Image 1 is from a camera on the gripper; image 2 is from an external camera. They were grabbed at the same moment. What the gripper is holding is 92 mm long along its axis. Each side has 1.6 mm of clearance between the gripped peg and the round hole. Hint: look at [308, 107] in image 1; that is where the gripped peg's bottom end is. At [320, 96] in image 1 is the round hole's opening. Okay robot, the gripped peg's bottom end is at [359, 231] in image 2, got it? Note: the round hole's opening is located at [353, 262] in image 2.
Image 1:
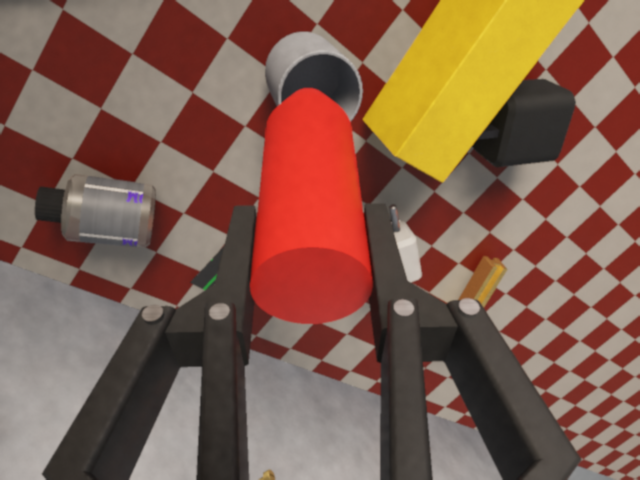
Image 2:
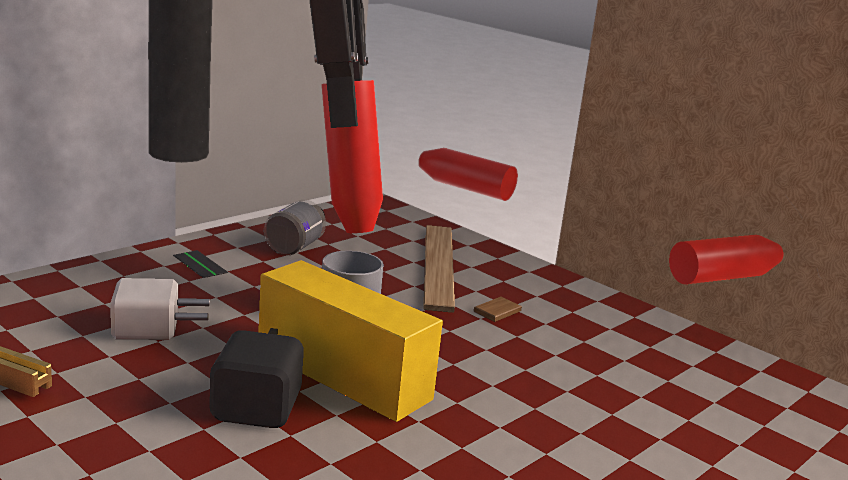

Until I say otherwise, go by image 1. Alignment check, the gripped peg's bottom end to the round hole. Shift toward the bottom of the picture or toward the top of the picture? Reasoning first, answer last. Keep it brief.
Tip at [308, 107], round hole at [320, 96]
Gap along the axis ≈ 17.2 mm
Pushed straight in, it lands at [299, 94]
Its miss has a component of 3.8 px toward the top of the picture
Scale that way ≈ 2.32 px/mm
Offset = 3.8 / 2.32 = 1.6 mm
Final answer: down
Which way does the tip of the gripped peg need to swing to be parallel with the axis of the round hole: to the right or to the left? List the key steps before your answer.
Tip at [308, 107]
50 mm back along its center line: [309, 188]
If it were straight, that would be at [343, 161]
The difference has a component of 31.8 px to the left
At about 3.07 px/mm, that's 31.8 / 3.07 = 10.4 mm
Its tail end leans asin(10.4 / 50) = 12° that way, so its tip points to the right
Final answer: left
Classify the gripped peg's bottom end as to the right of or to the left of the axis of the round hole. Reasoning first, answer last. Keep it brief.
Tip at [308, 107], round hole at [320, 96]
Gap along the axis ≈ 17.2 mm
Pushed straight in, it lands at [299, 94]
Its miss has a component of 21.4 px to the left
Scale that way ≈ 2.28 px/mm
Offset = 21.4 / 2.28 = 9.4 mm
Final answer: left
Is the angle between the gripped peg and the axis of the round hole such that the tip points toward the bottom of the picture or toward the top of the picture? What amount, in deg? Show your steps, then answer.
Tip at [308, 107]
50 mm back along its center line: [309, 188]
If it were straight, that would be at [343, 161]
The difference has a component of 26.0 px toward the bottom of the picture
At about 2.83 px/mm, that's 26.0 / 2.83 = 9.2 mm
Its tail end leans asin(9.2 / 50) = 11° that way, so its tip points toward the top of the picture
Final answer: 11° up
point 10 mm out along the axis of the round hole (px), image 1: [326, 104]
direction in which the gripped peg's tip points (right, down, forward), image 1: [-0.03, -0.71, 0.70]
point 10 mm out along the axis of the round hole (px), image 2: [354, 247]
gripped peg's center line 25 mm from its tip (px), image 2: [356, 191]
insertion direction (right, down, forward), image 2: [-0.10, 0.93, 0.36]
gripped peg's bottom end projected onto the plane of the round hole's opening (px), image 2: [357, 256]
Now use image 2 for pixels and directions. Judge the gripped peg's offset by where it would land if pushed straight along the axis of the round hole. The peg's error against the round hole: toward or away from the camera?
Away
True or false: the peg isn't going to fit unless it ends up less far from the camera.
True
